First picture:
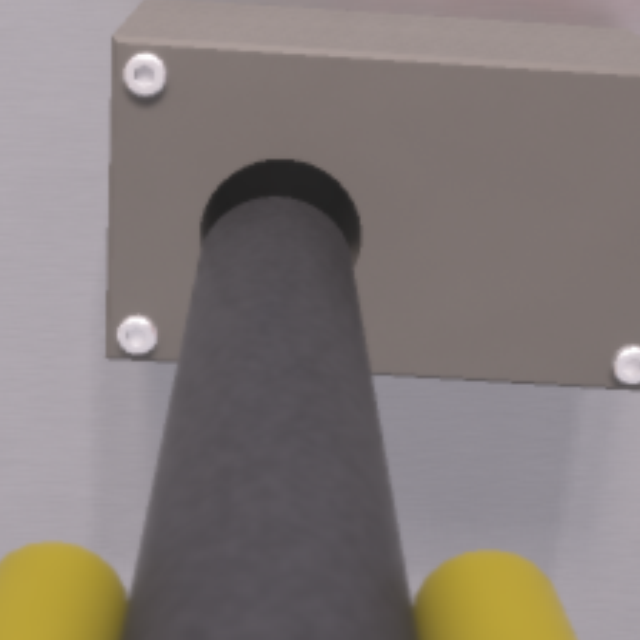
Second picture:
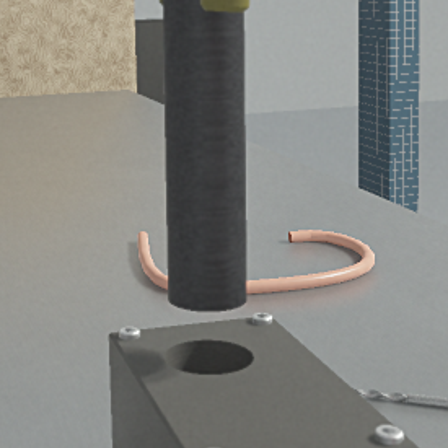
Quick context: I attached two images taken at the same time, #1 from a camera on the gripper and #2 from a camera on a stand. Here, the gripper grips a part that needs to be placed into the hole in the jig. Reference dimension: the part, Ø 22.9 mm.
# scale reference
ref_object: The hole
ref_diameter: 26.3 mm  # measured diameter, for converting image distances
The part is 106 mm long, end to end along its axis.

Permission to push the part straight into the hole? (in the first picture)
Yes. It's lined up and straight, so slide it straight in.
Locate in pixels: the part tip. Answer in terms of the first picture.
(275, 270)
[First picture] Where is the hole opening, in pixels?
(280, 237)
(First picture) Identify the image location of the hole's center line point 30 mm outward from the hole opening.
(280, 303)
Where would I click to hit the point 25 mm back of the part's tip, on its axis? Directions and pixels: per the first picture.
(274, 333)
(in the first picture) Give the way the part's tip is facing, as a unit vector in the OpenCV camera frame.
[0.01, -0.31, 0.95]
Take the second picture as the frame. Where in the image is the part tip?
(207, 298)
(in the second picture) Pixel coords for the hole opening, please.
(208, 356)
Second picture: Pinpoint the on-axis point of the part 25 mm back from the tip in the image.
(206, 215)
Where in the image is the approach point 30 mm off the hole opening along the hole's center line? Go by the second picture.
(206, 257)
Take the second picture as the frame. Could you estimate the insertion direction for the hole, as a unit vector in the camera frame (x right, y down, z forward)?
[0.03, 0.99, 0.13]
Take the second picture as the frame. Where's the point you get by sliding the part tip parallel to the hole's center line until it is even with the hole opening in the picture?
(208, 355)
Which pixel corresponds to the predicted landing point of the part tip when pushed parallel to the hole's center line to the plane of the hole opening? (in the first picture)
(275, 235)
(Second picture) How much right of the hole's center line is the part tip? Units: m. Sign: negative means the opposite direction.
0.0000
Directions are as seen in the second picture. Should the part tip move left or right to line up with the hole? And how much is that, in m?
0.0000 m
